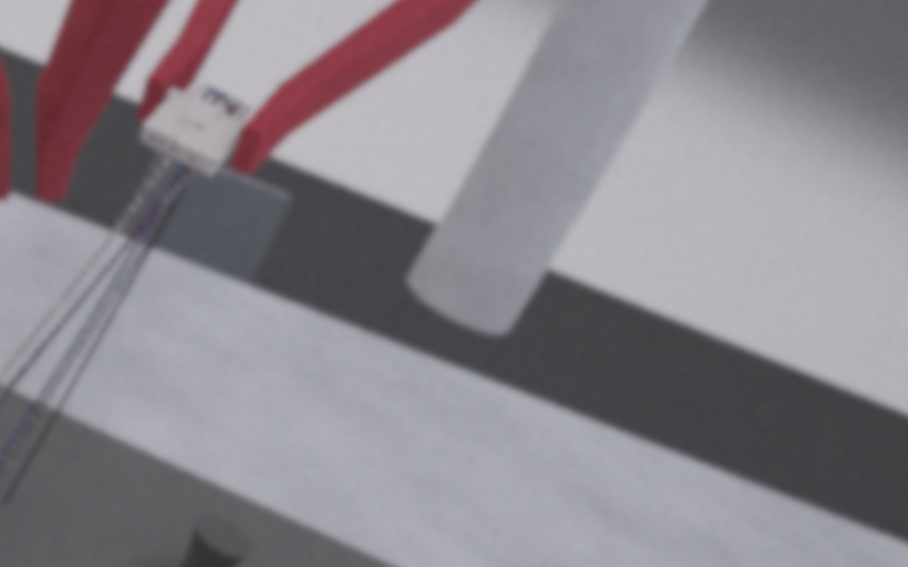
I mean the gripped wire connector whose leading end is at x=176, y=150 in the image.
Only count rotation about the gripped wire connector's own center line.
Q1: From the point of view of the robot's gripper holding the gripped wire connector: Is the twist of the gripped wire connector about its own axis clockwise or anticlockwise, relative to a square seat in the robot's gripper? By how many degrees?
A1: 0°
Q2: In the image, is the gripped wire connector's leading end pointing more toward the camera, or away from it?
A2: Toward
